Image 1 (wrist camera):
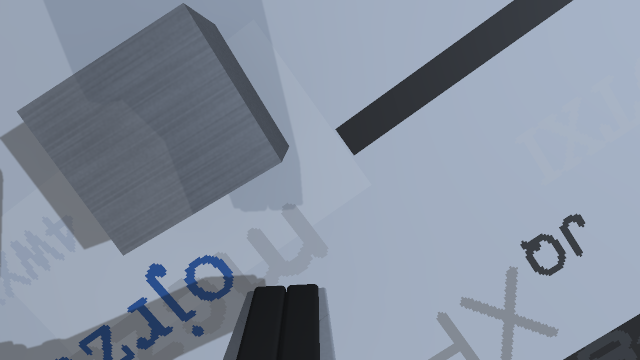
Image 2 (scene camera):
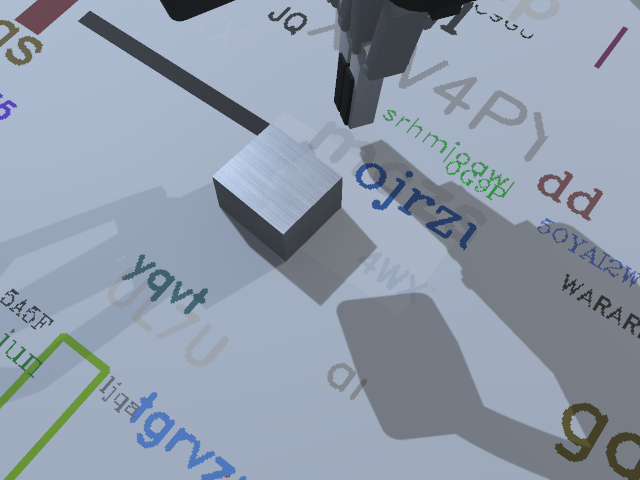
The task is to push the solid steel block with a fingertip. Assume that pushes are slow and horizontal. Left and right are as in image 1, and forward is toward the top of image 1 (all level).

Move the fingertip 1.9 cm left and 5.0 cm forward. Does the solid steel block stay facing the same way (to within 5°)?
No.

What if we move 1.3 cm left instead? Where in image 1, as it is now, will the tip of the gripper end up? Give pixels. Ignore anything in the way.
(237, 311)

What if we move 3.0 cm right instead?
(401, 310)
